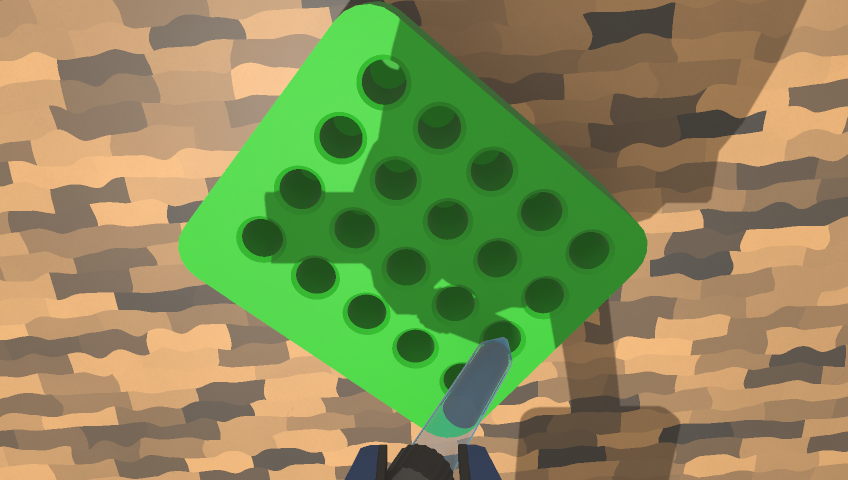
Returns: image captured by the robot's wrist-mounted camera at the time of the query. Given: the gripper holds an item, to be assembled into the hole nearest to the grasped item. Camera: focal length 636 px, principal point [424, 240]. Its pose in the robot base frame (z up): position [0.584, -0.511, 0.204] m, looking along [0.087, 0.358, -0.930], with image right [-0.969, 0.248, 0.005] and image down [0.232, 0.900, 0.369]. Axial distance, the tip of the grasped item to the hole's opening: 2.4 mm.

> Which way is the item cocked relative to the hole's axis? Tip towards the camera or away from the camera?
Away

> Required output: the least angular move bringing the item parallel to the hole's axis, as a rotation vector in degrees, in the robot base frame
[-6, -23, 0]

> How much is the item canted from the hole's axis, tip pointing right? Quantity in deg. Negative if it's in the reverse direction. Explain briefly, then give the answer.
Tip at [503, 341]
50 mm back along its center line: [441, 443]
If it were straight, that would be at [530, 456]
The difference has a component of 84.6 px left
At about 4.39 px/mm, that's 84.6 / 4.39 = 19.3 mm
Its tail end leans asin(19.3 / 50) = 23° that way, so its tip points right
Answer: 23

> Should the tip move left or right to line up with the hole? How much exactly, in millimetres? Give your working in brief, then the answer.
Tip at [503, 341], hole at [502, 340]
Gap along the axis ≈ 2.4 mm
Pushed straight in, it lands at [502, 337]
Its miss has a component of 0.9 px right
Scale that way ≈ 3.33 px/mm
Offset = 0.9 / 3.33 = 0.3 mm
Answer: 0.3 mm left

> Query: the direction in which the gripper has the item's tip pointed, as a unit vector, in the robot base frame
[-0.39, 0.10, -0.92]

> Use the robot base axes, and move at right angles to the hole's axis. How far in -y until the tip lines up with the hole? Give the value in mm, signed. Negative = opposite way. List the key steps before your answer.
Move right ≈ -0.3 mm, along [-1.00, 0.01, 0.00]
Move away from the camera ≈ 1.3 mm, along [0.01, 1.00, 0.00]
y: -0.3 × 0.01 + 1.3 × 1.0 = 1.3 mm
Answer: -1.3

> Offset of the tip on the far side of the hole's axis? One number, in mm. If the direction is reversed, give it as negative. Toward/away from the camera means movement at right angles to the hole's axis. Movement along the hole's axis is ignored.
-1.3

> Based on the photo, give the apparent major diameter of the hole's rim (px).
38

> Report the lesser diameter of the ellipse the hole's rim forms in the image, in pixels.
33

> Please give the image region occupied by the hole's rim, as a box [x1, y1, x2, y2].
[483, 324, 521, 357]

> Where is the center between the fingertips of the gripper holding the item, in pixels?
[422, 451]

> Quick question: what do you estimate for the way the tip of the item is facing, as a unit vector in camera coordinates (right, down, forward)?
[0.39, -0.33, 0.86]

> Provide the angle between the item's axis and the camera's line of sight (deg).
33
